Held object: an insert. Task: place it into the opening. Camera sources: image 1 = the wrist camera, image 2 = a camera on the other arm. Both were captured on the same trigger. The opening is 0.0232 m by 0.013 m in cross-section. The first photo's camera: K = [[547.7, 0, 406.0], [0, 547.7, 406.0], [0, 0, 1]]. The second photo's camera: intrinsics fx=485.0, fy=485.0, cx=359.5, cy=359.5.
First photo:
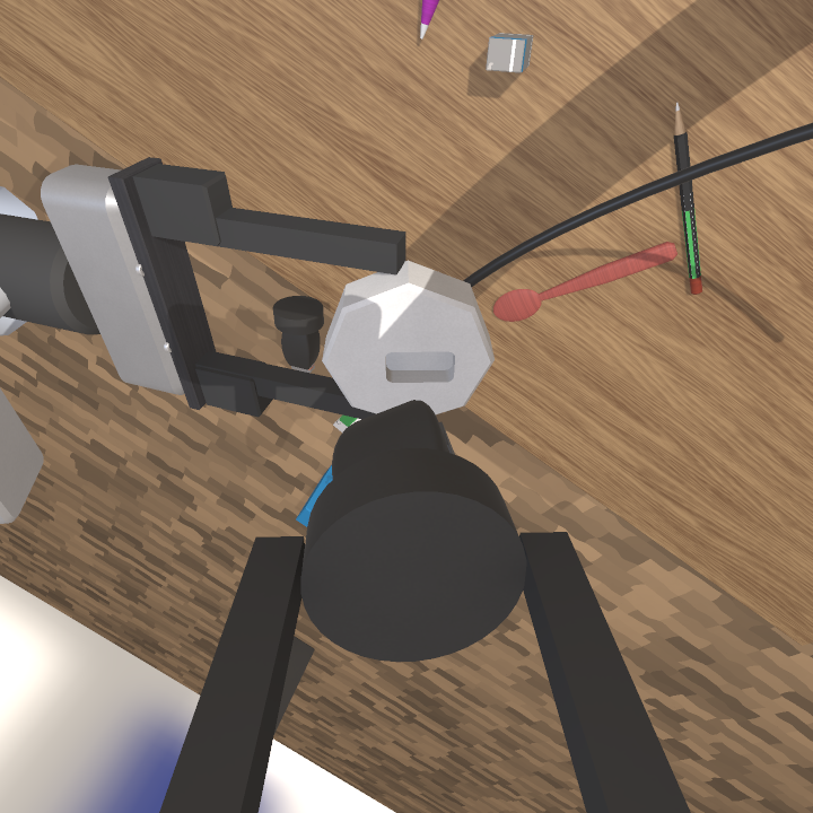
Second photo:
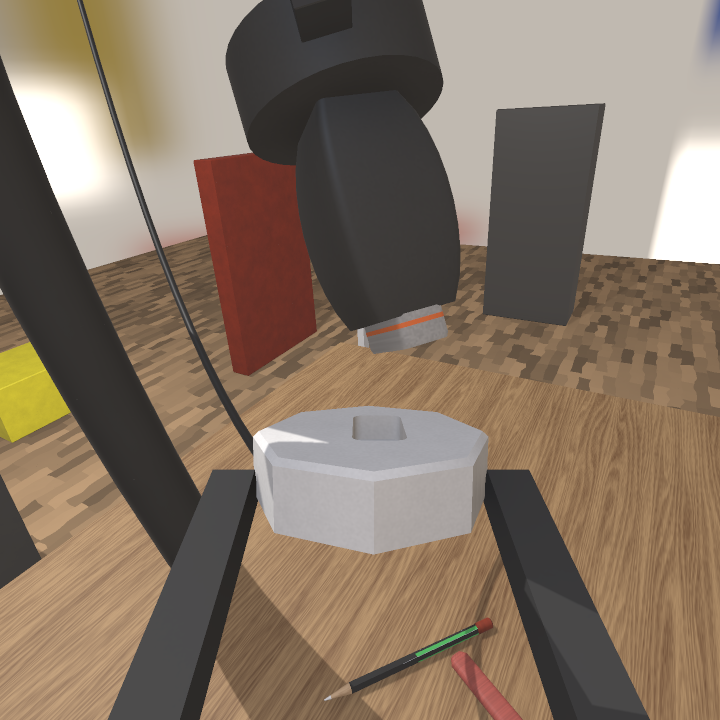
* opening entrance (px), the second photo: (378, 426)
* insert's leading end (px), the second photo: (408, 345)
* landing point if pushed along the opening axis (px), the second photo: (406, 436)

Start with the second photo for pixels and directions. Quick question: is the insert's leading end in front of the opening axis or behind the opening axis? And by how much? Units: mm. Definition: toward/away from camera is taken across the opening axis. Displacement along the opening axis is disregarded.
in front, 8 mm

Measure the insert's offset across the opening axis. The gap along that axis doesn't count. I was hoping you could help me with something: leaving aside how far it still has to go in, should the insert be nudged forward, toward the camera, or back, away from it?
back
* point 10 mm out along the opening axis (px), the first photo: (421, 386)

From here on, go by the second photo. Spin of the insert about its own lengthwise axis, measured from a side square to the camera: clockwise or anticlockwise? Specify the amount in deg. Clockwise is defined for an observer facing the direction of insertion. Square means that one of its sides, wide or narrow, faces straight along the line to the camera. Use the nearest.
anticlockwise, 25 degrees
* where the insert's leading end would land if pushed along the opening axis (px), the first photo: (394, 382)
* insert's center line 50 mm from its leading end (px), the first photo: (407, 525)

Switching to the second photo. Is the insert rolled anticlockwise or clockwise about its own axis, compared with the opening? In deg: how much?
anticlockwise, 20 degrees

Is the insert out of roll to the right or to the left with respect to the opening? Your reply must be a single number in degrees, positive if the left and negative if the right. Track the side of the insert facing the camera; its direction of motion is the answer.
-20
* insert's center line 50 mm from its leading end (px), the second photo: (348, 132)
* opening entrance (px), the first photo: (420, 367)

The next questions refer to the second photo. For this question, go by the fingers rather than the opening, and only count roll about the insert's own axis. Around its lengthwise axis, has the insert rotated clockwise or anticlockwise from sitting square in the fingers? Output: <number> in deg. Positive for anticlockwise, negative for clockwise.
21
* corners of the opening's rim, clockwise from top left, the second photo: (353, 415), (399, 415), (408, 440), (351, 440)
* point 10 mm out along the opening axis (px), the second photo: (378, 388)
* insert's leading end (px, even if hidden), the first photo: (393, 426)
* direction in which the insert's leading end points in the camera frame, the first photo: [-0.08, -0.43, 0.90]

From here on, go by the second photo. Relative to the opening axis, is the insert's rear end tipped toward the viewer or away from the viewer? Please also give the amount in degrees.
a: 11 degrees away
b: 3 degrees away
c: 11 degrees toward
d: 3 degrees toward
b

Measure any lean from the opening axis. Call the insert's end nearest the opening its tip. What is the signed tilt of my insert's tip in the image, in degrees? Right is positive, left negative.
16°
